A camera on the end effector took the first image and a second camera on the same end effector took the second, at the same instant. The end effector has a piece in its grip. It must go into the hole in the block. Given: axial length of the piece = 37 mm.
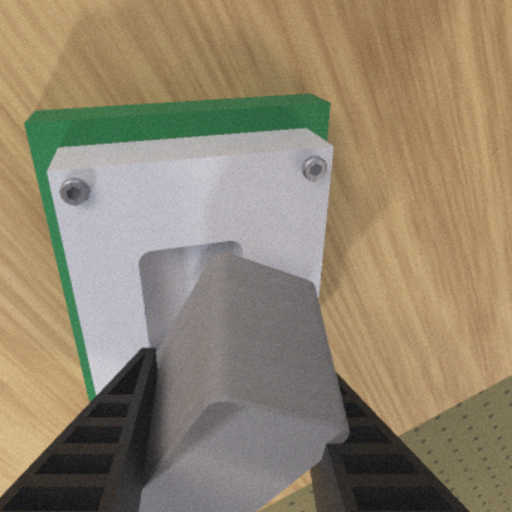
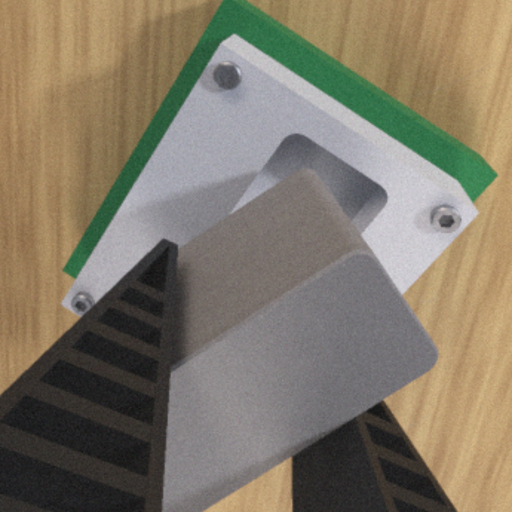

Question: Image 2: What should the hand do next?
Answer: Swing the piece's tail end 15° left and 4° farther from the camera, pivoting on its leading end. Turn it 24° counterclockwise, as seen from its tail end. Move the piece 7.7 mm right and 3.0 mm closer to the camera. Then guide it straight in.

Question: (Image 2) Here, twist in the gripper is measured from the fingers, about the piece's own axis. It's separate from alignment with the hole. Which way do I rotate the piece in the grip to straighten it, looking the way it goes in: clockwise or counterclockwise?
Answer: counterclockwise

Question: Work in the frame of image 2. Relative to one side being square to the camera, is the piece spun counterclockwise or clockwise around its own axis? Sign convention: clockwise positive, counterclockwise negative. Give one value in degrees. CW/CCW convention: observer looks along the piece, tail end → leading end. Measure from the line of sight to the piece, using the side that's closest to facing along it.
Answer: -24
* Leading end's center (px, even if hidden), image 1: (222, 334)
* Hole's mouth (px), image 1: (196, 327)
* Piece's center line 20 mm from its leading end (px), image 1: (221, 402)
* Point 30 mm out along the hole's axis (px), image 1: (214, 410)
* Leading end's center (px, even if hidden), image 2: (239, 273)
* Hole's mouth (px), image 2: (276, 247)
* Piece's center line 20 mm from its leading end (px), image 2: (249, 328)
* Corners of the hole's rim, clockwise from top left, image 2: (292, 127), (395, 194), (262, 350), (173, 292)
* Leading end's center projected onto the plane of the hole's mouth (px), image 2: (245, 249)
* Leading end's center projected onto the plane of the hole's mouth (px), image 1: (215, 310)
